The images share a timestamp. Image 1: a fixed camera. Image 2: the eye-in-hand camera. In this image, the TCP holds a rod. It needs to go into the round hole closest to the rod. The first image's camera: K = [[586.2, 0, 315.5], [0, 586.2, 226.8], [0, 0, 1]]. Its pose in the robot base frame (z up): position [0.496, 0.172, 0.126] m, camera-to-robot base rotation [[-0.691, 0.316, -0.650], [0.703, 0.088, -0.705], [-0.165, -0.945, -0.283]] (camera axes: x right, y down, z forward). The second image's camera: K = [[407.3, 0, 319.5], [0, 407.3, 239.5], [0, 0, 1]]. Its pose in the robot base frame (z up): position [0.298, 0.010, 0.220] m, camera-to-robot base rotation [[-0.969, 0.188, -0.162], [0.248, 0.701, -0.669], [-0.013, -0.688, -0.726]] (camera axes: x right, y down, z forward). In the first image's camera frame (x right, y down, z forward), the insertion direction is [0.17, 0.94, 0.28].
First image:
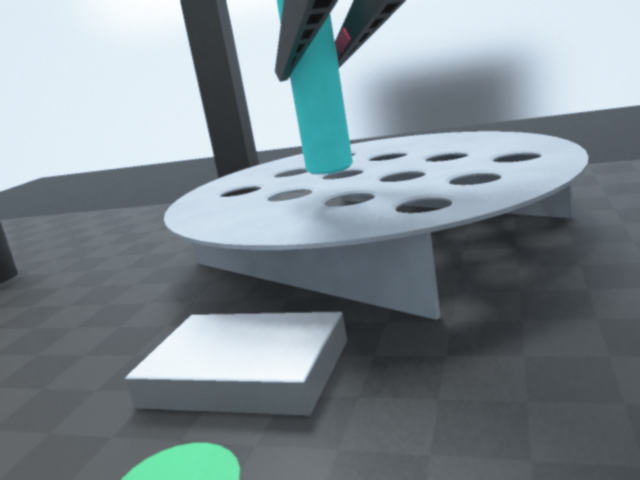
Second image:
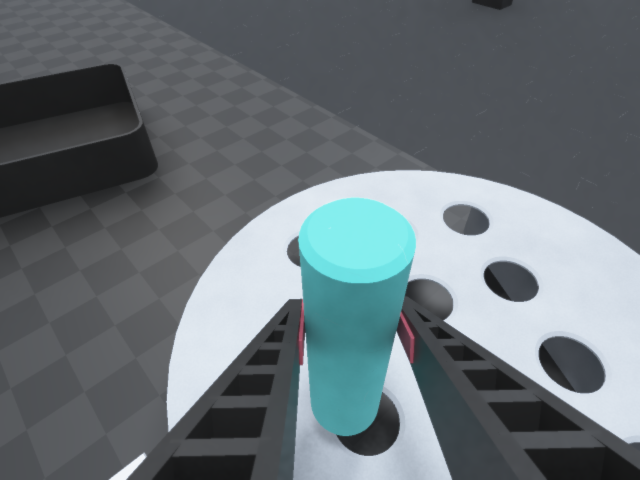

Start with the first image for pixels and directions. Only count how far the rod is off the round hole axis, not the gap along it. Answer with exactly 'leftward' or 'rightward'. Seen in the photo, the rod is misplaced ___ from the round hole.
leftward
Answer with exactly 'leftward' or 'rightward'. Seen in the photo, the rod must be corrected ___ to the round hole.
rightward
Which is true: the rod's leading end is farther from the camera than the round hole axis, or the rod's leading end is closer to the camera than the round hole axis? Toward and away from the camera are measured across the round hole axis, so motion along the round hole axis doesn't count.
Closer
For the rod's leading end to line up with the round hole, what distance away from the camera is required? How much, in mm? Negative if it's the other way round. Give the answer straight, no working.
6
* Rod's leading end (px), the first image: (329, 169)
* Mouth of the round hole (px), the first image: (349, 197)
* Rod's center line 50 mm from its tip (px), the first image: (314, 74)
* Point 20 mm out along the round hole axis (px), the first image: (343, 162)
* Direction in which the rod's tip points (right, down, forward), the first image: [0.17, 0.94, 0.28]
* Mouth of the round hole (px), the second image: (366, 418)
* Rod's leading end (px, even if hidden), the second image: (344, 402)
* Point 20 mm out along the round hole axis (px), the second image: (369, 398)
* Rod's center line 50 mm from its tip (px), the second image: (349, 334)
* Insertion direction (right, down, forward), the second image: [0.01, 0.69, 0.73]
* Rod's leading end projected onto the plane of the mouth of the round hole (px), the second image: (342, 420)
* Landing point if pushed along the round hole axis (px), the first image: (335, 202)
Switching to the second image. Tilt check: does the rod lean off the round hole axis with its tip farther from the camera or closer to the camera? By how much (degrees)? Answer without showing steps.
0°
